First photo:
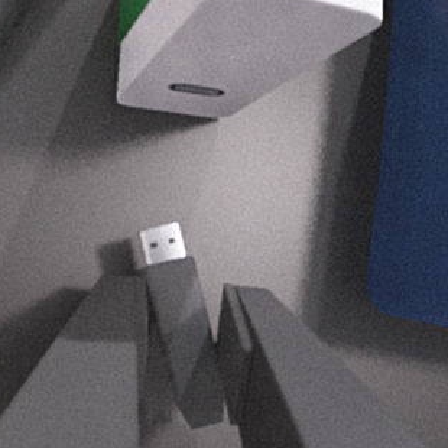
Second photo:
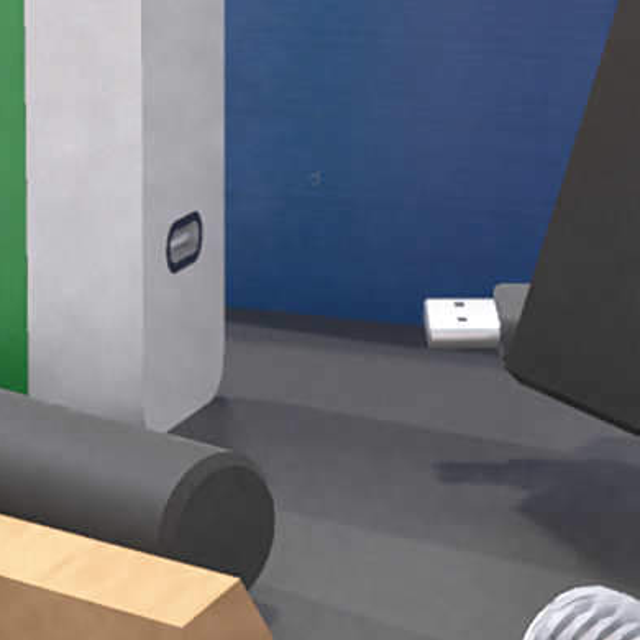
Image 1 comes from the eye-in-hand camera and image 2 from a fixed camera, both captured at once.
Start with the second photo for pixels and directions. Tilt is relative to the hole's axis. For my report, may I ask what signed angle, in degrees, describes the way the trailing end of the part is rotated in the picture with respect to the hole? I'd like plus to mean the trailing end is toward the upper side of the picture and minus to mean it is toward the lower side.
+5°
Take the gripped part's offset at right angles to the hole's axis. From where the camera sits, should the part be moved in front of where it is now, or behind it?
behind
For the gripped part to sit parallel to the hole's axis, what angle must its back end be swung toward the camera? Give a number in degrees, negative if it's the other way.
18
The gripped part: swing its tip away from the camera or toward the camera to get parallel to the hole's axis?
Away
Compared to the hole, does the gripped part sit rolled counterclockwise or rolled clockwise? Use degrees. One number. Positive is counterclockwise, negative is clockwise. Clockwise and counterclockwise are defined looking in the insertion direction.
11
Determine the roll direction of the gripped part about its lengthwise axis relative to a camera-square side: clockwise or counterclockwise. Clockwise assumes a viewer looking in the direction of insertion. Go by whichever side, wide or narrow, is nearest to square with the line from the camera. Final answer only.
Counterclockwise
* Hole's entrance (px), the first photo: [196, 89]
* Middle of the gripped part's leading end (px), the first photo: [158, 226]
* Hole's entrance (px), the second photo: [184, 242]
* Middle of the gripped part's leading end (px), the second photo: [426, 324]
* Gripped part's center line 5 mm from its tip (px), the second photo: [477, 323]
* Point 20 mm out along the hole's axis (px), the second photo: [371, 255]
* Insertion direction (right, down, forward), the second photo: [-0.89, -0.06, 0.45]
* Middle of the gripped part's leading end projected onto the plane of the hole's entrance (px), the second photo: [170, 303]
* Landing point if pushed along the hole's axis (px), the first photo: [166, 93]
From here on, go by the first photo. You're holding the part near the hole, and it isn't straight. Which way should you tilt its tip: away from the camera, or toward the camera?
away
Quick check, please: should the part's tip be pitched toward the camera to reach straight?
No
